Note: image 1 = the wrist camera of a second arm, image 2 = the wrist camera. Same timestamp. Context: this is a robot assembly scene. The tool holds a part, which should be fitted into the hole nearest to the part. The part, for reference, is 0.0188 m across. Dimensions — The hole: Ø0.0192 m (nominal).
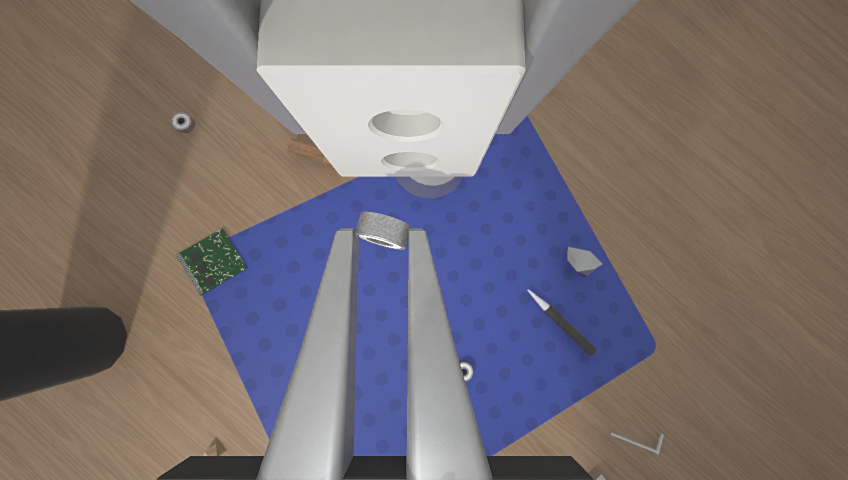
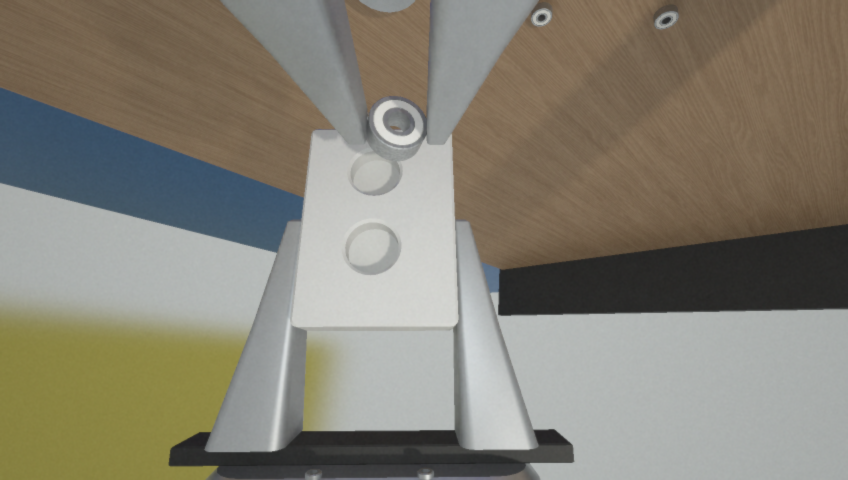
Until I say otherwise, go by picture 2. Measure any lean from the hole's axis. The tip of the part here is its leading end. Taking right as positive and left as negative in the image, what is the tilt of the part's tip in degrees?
-14°
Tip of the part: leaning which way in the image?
Left
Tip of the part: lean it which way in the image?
Right
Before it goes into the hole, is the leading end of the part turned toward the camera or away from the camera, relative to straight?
away
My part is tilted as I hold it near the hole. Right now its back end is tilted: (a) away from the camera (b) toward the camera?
b
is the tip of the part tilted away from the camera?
yes
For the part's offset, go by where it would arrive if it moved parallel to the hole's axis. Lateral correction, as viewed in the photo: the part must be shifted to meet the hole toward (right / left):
Left
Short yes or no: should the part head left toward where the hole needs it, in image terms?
Yes
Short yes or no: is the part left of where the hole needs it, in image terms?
No
